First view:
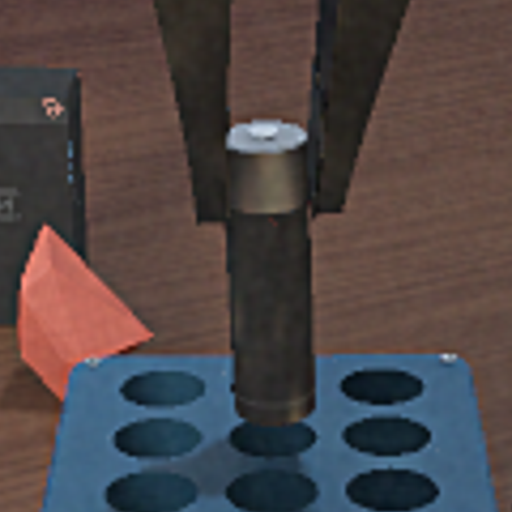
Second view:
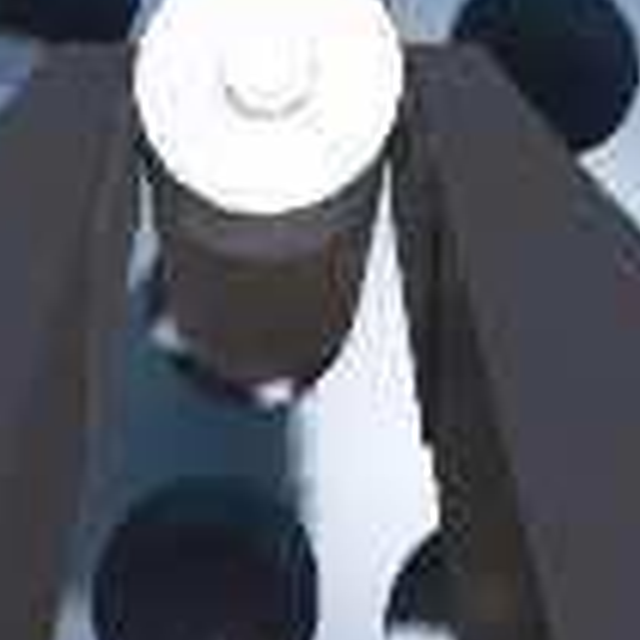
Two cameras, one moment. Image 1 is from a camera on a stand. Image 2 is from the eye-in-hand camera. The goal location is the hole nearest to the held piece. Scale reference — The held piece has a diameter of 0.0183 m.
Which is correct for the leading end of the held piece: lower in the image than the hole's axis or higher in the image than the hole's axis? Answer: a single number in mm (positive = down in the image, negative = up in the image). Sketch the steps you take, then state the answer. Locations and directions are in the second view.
Tip at (264, 276), hole at (253, 291)
Gap along the axis ≈ 7.5 mm
Pushed straight in, it lands at (260, 296)
Its miss has a component of 5.3 px down in the image
Scale that way ≈ 11.17 px/mm
Offset = 5.3 / 11.17 = 0.5 mm
=> +0.5

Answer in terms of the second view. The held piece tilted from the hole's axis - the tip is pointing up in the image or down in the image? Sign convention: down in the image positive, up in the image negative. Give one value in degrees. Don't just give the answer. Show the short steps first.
Tip at (264, 276)
50 mm back along its center line: (267, 131)
If it were straight, that would be at (292, 109)
The difference has a component of 22.8 px down in the image
At about 13.7 px/mm, that's 22.8 / 13.7 = 1.7 mm
Its back end leans asin(1.7 / 50) = 2° that way, so its tip points up in the image
=> -2

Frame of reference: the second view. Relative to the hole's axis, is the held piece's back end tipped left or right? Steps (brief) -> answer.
Tip at (264, 276)
50 mm back along its center line: (267, 131)
If it were straight, that would be at (292, 109)
The difference has a component of 23.8 px left
At about 13.55 px/mm, that's 23.8 / 13.55 = 1.8 mm
Its back end leans asin(1.8 / 50) = 2° that way, so its tip points right
=> left

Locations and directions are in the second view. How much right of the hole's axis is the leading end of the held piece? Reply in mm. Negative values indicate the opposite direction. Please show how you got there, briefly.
Tip at (264, 276), hole at (253, 291)
Gap along the axis ≈ 7.5 mm
Pushed straight in, it lands at (260, 296)
Its miss has a component of 7.8 px right
Scale that way ≈ 10.58 px/mm
Offset = 7.8 / 10.58 = 0.7 mm
=> +0.7

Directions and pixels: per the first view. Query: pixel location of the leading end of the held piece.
(275, 407)

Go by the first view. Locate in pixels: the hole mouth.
(272, 437)

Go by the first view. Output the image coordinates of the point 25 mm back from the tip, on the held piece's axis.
(271, 306)

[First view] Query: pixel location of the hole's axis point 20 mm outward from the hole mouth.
(271, 356)

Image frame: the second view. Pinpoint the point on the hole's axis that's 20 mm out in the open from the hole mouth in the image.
(262, 235)

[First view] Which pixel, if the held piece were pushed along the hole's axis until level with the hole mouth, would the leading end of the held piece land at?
(275, 437)
